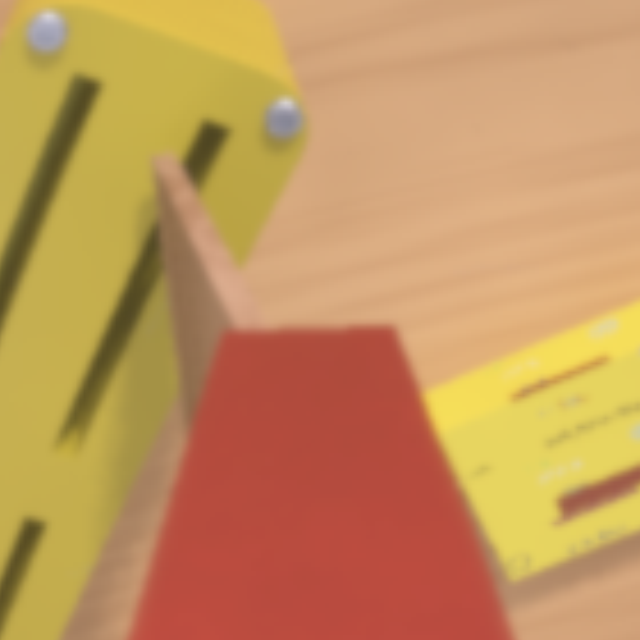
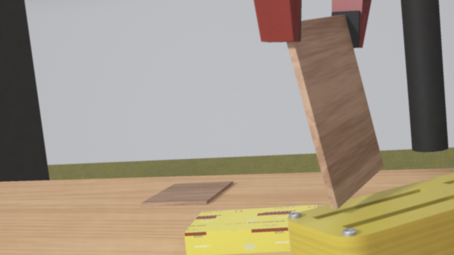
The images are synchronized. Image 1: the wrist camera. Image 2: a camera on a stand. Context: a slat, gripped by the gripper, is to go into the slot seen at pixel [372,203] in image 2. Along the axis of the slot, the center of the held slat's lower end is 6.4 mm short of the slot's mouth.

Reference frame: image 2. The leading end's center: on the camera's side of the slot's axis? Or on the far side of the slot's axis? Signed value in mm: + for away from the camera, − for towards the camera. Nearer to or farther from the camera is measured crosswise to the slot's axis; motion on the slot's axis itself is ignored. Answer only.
8.1

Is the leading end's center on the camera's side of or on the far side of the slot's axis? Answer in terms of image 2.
Far side

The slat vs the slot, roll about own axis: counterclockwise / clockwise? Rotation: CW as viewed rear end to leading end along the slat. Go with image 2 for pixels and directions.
Counterclockwise

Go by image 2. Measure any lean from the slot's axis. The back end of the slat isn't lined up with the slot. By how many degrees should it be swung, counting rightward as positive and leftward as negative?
+9.4°
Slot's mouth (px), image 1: (132, 301)
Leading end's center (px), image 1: (184, 347)
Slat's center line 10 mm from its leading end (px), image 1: (195, 376)
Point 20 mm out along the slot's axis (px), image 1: (132, 369)
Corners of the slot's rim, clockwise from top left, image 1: (203, 118), (232, 128), (75, 459), (51, 452)
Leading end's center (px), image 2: (360, 186)
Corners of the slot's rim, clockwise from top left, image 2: (311, 217), (420, 188), (427, 190), (318, 219)
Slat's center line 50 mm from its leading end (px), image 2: (334, 86)
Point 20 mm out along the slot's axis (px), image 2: (369, 160)
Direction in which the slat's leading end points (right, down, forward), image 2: [0.27, 0.96, 0.08]
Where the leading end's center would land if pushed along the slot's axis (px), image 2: (361, 199)
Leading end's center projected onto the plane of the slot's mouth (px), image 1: (182, 326)
